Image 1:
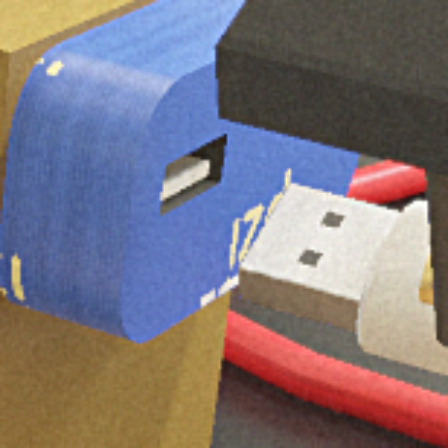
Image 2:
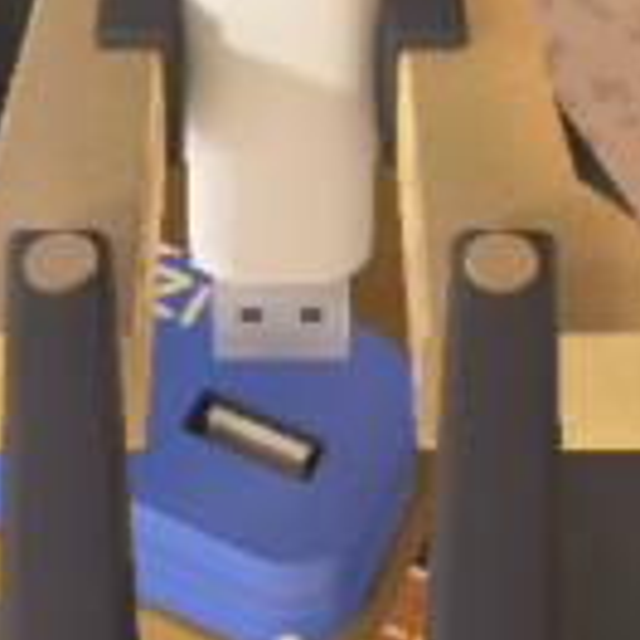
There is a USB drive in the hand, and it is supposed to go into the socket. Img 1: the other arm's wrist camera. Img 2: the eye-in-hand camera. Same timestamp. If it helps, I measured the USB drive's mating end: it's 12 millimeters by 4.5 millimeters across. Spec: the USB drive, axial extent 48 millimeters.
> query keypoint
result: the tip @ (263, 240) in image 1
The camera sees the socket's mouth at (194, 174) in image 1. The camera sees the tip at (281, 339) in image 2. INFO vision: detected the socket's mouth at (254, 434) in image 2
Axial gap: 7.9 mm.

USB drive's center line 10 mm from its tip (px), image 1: (366, 268)
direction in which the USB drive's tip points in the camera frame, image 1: [-0.86, -0.27, 0.43]
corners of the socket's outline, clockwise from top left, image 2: (204, 385), (330, 441), (306, 486), (178, 428)
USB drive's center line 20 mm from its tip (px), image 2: (281, 172)
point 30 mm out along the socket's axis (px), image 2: (273, 200)
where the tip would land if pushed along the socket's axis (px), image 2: (276, 396)
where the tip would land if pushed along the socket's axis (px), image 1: (188, 219)
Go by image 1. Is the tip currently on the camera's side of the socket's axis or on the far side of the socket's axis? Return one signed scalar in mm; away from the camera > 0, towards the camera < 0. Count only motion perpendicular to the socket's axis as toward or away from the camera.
2
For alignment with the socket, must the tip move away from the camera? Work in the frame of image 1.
no
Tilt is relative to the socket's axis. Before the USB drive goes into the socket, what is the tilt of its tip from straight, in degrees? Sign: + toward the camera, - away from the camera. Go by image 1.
+4°
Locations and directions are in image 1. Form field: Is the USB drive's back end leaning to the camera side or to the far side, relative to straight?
The back end leans 4° to the far side.
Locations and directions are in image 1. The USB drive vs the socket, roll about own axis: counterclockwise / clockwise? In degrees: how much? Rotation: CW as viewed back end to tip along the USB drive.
25° counterclockwise
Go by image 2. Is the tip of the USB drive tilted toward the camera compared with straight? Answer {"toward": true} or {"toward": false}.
{"toward": true}
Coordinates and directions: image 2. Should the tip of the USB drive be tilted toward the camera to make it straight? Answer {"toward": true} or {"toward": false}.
{"toward": false}
